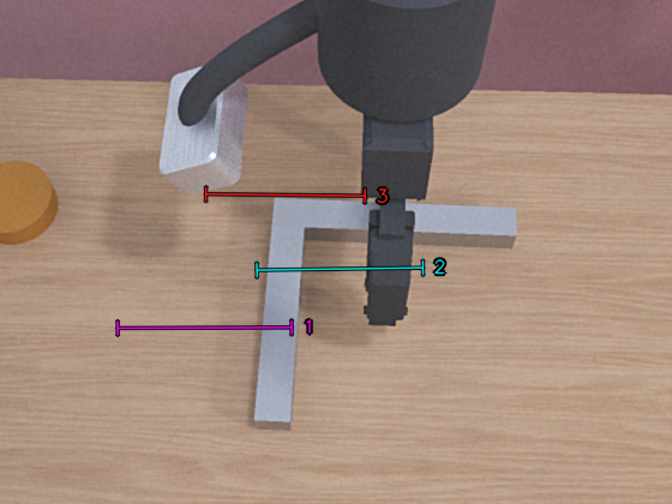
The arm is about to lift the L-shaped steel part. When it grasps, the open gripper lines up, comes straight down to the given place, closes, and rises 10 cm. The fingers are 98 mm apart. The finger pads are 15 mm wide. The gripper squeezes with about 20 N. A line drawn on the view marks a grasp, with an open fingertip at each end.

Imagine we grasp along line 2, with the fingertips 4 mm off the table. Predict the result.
It's held firmly, and lifts cleanly.
